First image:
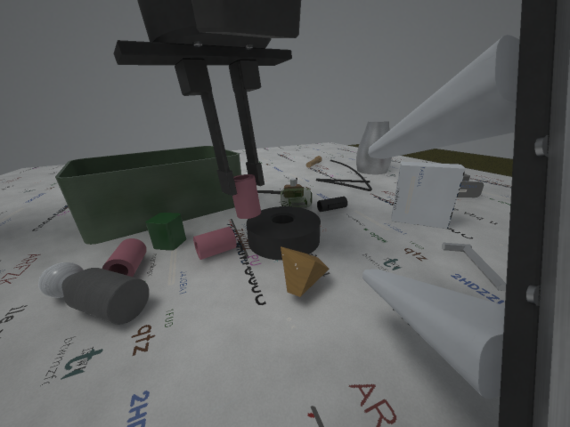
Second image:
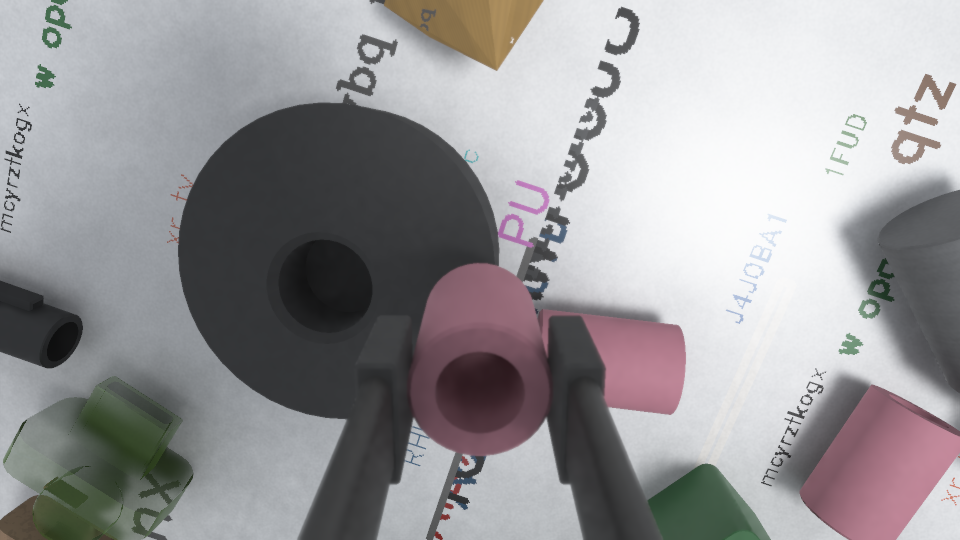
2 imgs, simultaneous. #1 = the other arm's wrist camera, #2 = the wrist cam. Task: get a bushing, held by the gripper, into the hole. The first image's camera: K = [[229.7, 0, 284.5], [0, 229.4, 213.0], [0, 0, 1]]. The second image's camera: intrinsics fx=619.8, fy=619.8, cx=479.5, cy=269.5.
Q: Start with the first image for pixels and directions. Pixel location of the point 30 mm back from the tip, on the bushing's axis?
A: [242, 179]
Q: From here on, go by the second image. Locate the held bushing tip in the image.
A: [479, 315]
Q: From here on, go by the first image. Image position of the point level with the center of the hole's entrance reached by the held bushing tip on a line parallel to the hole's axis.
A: [250, 229]
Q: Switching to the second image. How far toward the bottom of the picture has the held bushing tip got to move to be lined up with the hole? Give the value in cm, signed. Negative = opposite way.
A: -0.1
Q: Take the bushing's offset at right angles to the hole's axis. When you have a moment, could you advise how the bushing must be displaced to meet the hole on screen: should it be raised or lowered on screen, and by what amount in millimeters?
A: Raised, 1 mm
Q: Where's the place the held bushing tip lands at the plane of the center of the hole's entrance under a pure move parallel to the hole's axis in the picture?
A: [485, 296]
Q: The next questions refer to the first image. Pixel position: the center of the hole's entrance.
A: [282, 217]
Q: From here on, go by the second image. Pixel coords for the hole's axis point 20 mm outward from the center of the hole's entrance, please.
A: [287, 314]
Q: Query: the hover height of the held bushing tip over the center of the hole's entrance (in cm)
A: 1.5 cm
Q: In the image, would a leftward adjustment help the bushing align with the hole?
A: Yes
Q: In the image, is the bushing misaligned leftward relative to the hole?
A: No
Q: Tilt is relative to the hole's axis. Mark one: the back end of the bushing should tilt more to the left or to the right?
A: left
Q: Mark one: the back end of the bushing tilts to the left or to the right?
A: right
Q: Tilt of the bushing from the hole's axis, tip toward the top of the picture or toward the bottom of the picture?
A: Up
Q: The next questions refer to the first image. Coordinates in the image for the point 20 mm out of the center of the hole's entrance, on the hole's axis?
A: [281, 198]
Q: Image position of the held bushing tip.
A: [249, 213]
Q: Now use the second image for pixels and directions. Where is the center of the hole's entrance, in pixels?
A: [322, 289]
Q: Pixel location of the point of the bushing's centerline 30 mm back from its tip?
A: [480, 388]
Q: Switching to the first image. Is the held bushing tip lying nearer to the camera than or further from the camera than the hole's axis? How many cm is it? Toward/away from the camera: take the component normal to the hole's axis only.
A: Nearer, 1.9 cm
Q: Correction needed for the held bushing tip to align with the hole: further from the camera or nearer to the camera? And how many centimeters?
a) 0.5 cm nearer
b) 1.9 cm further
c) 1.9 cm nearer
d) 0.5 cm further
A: b
